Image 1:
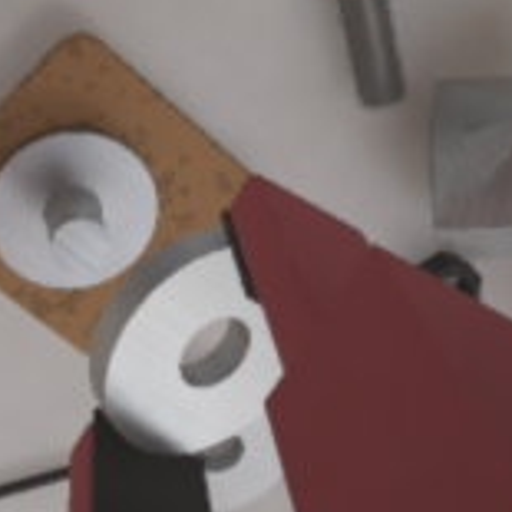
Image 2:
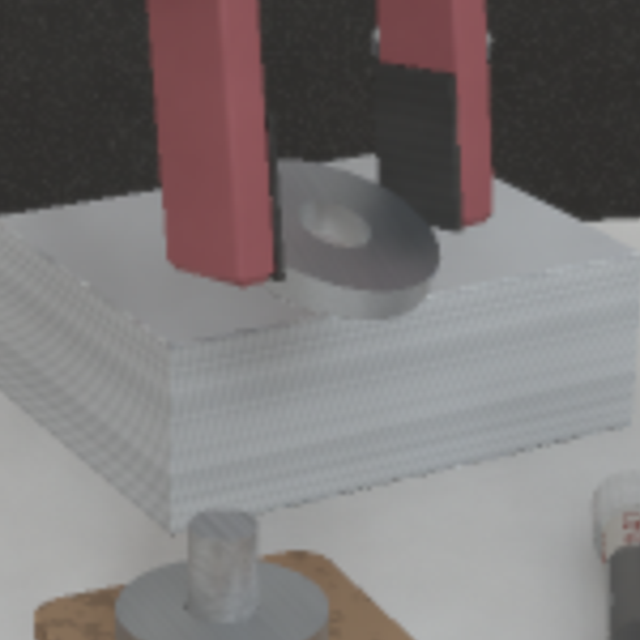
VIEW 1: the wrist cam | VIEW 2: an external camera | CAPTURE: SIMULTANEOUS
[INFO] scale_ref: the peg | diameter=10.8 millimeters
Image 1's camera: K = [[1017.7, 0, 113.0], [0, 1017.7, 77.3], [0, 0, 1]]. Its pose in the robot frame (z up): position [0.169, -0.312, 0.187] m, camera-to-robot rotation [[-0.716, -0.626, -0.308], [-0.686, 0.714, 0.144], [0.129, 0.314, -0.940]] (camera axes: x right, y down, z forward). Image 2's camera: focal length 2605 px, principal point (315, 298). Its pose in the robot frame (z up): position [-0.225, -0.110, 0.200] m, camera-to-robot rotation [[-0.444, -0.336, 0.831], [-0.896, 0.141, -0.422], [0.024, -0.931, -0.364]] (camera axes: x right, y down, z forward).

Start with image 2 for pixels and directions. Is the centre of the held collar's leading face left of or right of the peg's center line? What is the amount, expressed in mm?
14.1 mm right
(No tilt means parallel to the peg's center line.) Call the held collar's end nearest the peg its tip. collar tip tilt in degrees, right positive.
-16
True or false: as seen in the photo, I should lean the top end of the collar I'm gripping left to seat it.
True
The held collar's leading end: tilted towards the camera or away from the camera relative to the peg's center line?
away
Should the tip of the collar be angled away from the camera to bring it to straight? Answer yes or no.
no
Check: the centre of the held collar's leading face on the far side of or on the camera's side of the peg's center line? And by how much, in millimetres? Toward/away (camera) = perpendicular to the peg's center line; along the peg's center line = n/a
4.1 mm to the far side
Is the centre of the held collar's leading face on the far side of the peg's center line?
yes
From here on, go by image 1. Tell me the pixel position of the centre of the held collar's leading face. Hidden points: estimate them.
(194, 329)
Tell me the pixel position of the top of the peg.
(80, 246)
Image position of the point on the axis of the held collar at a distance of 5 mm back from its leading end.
(213, 351)
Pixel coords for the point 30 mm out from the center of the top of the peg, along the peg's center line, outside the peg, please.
(99, 340)
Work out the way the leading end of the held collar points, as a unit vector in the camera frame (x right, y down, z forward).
[-0.45, -0.37, 0.81]
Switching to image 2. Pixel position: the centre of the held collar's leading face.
(323, 253)
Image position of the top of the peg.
(223, 524)
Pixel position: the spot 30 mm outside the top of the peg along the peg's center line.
(225, 341)
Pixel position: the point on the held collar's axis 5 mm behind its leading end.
(333, 226)
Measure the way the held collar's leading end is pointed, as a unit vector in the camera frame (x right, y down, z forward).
[-0.30, 0.79, 0.53]
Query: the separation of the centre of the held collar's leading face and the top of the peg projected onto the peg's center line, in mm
42.6
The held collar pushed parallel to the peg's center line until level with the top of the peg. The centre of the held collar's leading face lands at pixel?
(316, 514)
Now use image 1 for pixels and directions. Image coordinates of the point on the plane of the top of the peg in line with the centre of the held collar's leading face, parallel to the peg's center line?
(145, 198)
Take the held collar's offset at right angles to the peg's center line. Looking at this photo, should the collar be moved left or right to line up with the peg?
It should be moved left.
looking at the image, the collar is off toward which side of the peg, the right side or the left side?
the right side
